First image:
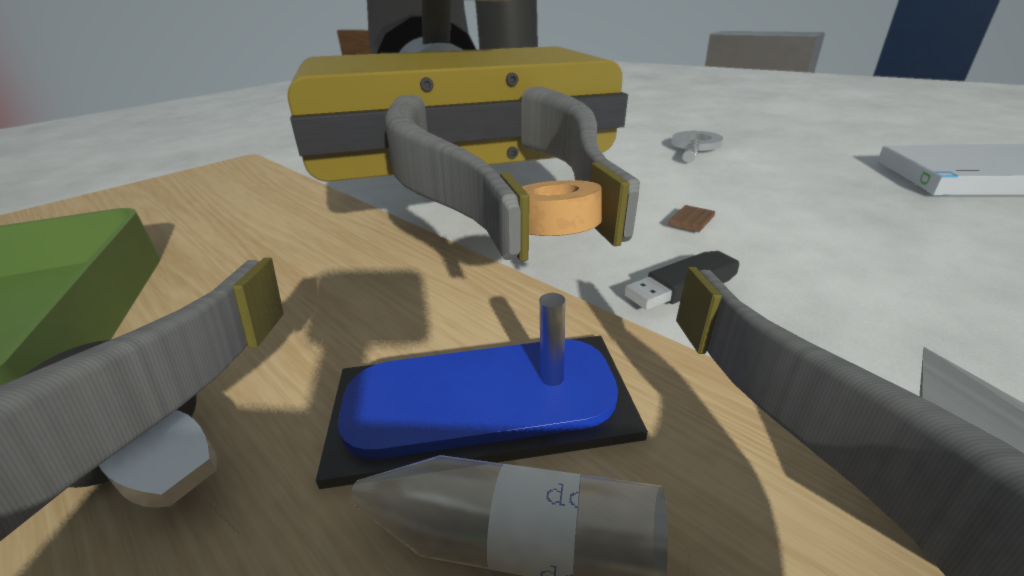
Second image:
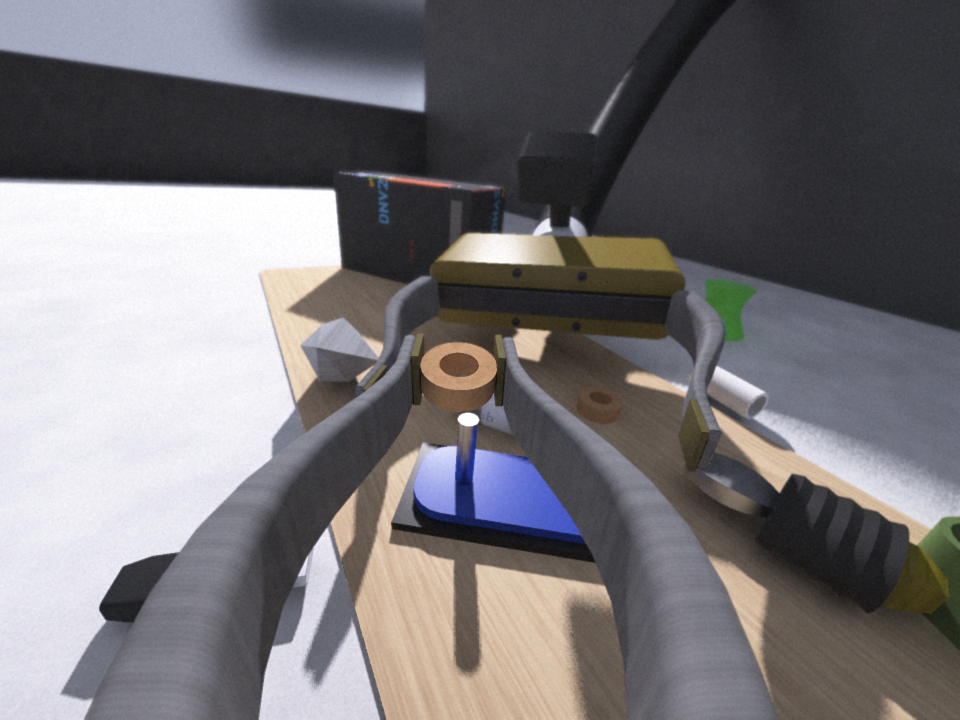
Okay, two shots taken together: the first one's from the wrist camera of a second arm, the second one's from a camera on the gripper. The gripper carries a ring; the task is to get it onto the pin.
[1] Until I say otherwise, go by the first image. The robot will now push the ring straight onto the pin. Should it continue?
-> No. Tilt the ring's rear end 3.1° right and 8.7° toward the camera, pivoting on its leading end. Move the ring 8.4 mm toward the camera. Then slide it straight on.
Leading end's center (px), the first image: (557, 222)
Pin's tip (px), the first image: (552, 299)
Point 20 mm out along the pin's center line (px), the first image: (552, 229)
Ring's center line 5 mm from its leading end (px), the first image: (556, 203)
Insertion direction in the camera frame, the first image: [0.05, 0.84, 0.54]
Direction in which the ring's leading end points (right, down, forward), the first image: [0.09, 0.91, 0.40]
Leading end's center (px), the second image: (458, 386)
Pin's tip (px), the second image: (468, 419)
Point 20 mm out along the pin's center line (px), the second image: (472, 368)
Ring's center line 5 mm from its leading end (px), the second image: (458, 373)
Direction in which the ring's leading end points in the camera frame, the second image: [-0.08, 0.80, 0.60]
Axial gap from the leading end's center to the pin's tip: 17.8 mm
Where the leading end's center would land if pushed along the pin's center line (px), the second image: (455, 432)
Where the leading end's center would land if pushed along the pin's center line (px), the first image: (557, 282)
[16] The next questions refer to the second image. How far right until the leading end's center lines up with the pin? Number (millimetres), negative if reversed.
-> 4.0
